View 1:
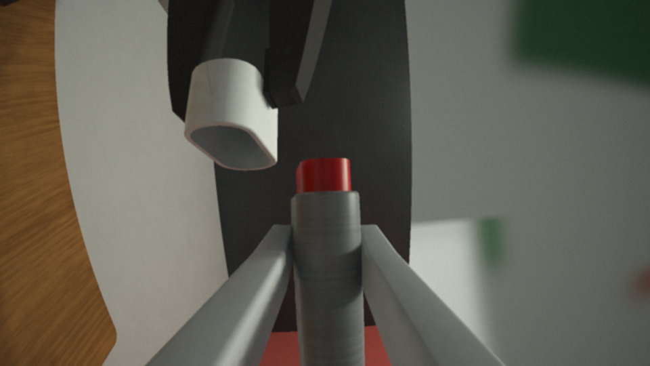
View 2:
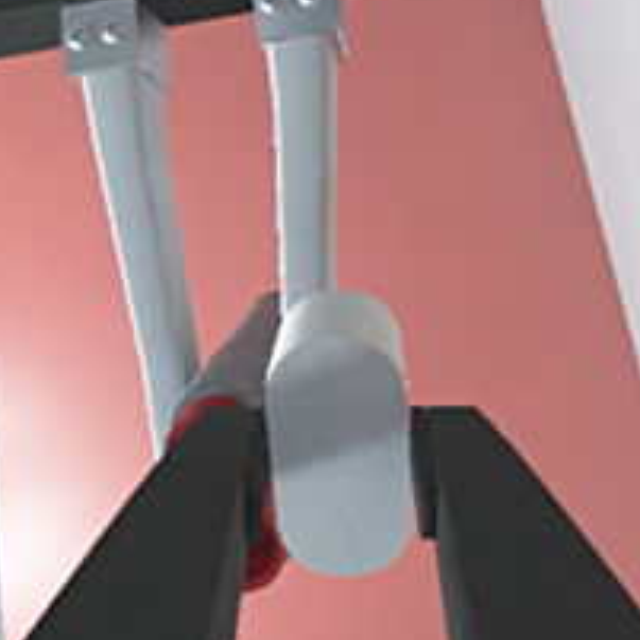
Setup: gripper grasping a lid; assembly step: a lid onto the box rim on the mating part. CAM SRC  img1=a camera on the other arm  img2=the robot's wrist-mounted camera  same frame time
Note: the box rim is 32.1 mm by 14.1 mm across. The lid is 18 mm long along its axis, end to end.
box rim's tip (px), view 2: (223, 504)
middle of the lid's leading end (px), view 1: (234, 150)
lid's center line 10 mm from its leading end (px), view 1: (236, 118)
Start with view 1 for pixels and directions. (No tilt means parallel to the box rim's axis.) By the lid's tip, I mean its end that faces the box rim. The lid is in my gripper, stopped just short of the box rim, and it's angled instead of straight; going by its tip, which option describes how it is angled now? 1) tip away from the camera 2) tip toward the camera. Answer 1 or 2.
2
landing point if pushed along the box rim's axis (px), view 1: (234, 162)
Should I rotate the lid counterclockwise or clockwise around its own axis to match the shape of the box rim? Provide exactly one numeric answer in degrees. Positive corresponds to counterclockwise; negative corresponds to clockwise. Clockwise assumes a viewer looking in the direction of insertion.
15
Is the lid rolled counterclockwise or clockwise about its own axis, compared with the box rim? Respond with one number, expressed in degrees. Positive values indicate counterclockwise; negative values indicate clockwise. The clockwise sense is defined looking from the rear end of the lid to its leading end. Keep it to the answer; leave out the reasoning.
-15
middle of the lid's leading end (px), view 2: (344, 397)
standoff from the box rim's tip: 3.1 mm
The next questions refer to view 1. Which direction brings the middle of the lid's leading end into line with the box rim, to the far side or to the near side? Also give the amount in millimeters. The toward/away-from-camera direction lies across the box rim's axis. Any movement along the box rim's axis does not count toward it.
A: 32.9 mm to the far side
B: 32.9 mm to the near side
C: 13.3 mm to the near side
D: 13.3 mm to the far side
D
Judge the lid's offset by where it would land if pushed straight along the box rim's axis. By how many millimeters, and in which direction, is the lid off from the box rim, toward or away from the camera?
13.3 mm toward the camera
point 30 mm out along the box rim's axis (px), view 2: (173, 616)
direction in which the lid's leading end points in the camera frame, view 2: [0.04, -0.25, 0.97]
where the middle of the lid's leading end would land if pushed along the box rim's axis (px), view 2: (345, 391)
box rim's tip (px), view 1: (320, 166)
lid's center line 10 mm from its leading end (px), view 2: (342, 431)
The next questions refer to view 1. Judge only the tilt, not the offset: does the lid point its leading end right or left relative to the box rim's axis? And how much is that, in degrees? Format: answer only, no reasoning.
left, 1°
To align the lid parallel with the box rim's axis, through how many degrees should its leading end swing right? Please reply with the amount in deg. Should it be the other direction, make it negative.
1
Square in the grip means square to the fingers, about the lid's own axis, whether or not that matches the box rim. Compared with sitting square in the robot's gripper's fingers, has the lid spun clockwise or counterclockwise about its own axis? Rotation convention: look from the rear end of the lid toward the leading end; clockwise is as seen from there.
counterclockwise
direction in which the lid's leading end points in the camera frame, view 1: [0.04, 0.97, -0.26]
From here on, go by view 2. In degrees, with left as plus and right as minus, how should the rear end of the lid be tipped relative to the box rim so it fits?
+4°
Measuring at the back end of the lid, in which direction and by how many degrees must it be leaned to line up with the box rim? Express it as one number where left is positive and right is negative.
+4°
